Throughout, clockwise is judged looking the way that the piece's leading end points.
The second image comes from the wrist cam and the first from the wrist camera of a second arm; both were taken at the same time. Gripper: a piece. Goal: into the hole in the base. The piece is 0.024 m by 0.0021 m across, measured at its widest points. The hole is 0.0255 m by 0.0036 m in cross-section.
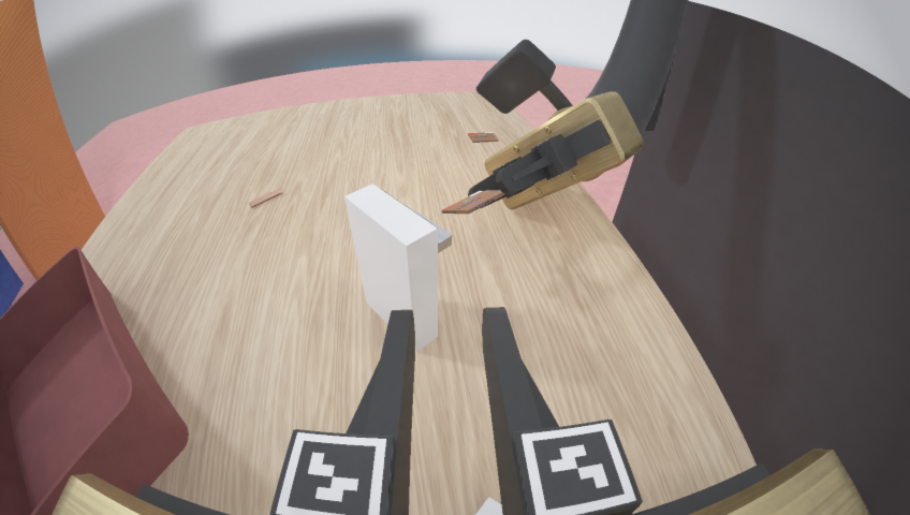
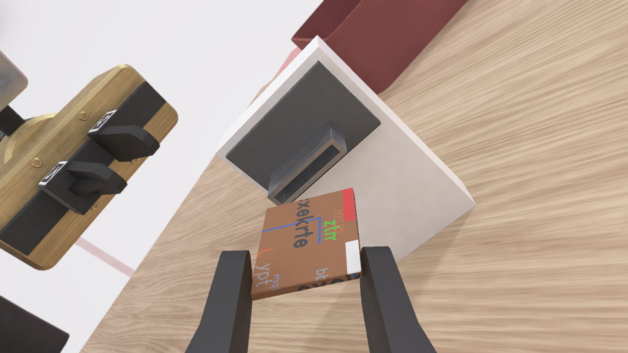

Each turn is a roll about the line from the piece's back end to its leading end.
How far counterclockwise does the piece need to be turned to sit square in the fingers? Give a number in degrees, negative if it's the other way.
-17
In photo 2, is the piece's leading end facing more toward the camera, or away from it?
Away
